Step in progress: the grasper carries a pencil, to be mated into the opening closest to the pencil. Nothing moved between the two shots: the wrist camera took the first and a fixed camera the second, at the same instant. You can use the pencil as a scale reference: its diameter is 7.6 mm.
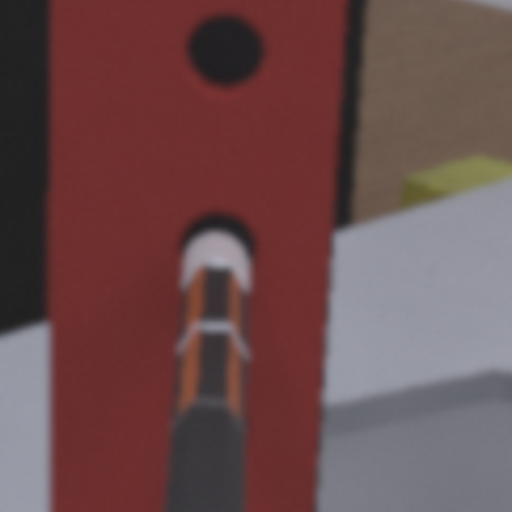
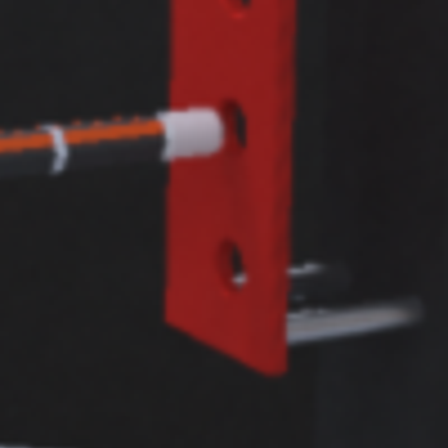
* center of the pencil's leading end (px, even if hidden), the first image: (216, 260)
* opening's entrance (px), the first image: (217, 251)
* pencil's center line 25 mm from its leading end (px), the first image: (212, 333)
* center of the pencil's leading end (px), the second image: (215, 130)
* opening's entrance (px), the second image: (231, 127)
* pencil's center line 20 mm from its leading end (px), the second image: (112, 142)
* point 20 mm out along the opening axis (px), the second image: (129, 139)
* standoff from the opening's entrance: 3.1 mm
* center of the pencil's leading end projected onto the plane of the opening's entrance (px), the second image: (230, 128)
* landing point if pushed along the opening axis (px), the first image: (216, 252)
